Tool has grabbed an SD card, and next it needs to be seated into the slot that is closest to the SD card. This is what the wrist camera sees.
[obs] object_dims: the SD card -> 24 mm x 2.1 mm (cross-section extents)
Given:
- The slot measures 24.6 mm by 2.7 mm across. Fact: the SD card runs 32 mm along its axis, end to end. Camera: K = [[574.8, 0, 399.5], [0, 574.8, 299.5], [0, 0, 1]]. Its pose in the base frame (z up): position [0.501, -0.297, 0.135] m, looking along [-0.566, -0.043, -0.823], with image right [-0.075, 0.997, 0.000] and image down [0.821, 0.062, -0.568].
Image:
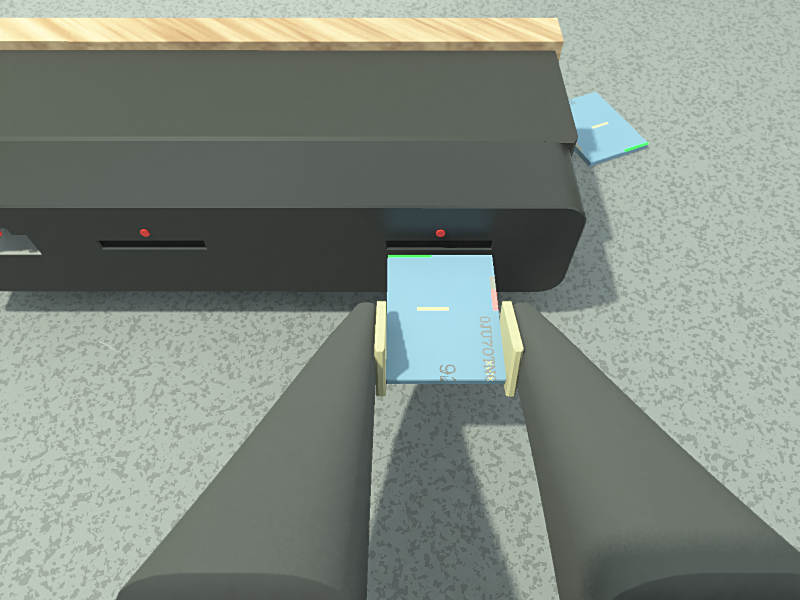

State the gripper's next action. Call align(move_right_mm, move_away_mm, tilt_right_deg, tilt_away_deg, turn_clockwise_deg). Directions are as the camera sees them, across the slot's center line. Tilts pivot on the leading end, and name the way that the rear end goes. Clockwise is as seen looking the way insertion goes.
align(0.1, 0.1, 0, 0, 0)

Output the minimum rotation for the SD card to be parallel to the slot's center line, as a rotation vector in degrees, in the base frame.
[0, 0, 0]

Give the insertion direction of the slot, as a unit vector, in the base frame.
[-1.00, -0.07, 0.00]

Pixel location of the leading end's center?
[439, 257]

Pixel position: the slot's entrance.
[439, 245]

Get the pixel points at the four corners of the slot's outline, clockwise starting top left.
[387, 241], [492, 241], [490, 249], [387, 248]

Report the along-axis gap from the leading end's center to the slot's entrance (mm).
3.7

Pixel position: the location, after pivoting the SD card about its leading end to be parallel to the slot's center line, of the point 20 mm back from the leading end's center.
[443, 330]
